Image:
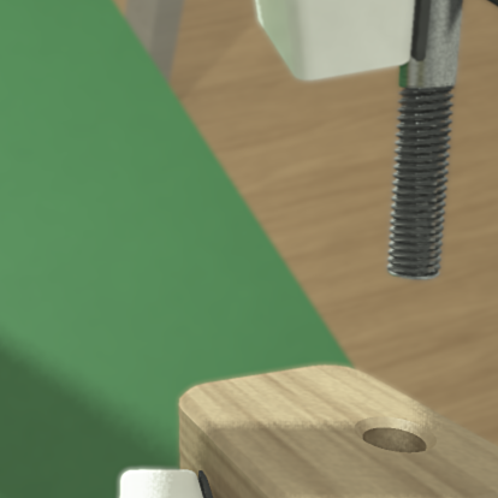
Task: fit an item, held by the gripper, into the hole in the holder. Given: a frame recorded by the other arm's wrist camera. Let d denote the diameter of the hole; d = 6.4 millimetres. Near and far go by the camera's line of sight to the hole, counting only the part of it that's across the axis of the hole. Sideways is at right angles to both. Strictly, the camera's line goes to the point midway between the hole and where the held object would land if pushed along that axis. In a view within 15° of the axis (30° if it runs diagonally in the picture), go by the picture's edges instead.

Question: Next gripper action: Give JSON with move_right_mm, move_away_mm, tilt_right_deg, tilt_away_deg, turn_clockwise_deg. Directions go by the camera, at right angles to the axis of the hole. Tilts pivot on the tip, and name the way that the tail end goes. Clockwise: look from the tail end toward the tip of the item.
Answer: {"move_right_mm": -0.8, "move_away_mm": 3.0, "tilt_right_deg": -1, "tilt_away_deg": 4, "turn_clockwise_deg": 0}
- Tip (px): [412, 273]
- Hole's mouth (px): [394, 433]
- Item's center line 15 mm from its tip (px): [423, 125]
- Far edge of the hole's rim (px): [395, 421]
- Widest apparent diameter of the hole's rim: 65 px
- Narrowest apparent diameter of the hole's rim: 26 px
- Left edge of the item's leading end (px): [386, 271]
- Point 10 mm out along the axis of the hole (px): [399, 349]
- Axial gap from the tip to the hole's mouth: 20 mm
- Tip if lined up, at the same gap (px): [404, 265]
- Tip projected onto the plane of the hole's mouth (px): [402, 447]
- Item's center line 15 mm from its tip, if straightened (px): [421, 124]
